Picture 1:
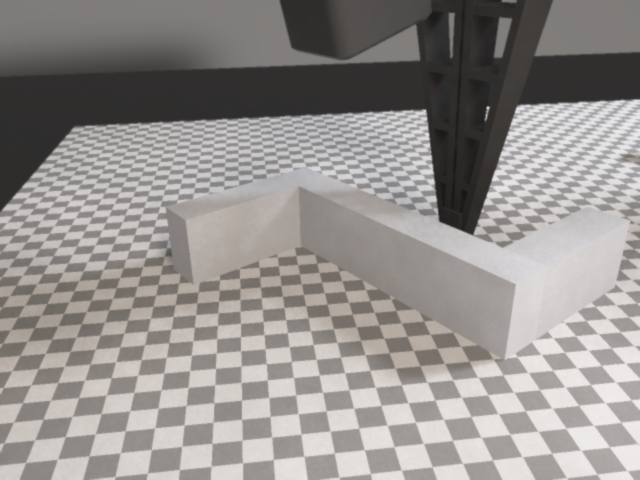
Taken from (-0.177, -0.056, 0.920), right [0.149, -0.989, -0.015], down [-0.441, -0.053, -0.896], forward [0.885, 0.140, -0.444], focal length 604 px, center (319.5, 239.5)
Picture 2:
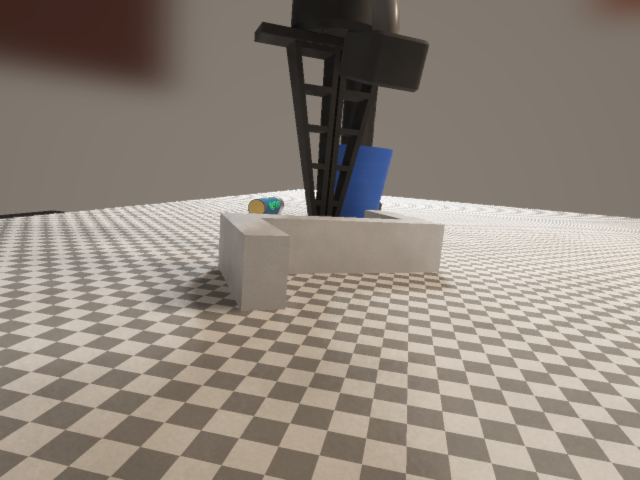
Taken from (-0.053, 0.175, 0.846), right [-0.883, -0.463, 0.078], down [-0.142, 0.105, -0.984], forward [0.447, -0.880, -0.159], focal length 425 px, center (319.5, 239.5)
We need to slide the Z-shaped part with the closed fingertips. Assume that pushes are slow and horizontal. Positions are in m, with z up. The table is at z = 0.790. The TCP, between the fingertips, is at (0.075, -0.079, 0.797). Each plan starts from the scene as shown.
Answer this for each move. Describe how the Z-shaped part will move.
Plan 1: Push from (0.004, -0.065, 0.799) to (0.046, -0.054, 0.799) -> It slides, and turns counterclockwise by about 10° (seen from above).
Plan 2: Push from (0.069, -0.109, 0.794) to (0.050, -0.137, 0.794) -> It slides, and turns clockwise by about 10° (seen from above).
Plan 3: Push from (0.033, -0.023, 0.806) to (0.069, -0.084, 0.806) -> It slides along with almost no turn.
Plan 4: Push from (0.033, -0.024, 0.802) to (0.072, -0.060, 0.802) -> It slides, and turns clockwise by about 10° (seen from above).
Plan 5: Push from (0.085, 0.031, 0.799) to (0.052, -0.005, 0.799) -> It slides, and turns counterclockwise by about 10° (seen from above).
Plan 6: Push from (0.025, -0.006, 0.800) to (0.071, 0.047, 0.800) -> It slides, and turns clockwise by about 15° (seen from above).
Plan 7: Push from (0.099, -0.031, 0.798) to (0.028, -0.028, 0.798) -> It slides, and turns counterclockwise by about 35° (seen from above).
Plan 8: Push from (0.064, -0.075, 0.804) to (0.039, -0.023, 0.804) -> It slides along with almost no turn.
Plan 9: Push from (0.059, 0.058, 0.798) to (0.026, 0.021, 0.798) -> It slides, and turns counterclockwise by about 15° (seen from above).
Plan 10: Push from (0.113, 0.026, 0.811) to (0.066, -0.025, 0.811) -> It slides along with almost no turn.
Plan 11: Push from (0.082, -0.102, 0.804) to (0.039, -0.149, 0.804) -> It slides, and turns clockwise by about 15° (seen from above).
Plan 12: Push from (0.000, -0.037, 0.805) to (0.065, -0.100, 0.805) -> It slides, and turns counterclockwise by about 35° (seen from above).
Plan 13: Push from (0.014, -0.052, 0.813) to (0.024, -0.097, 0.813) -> It slides, and turns counterclockwise by about 15° (seen from above).
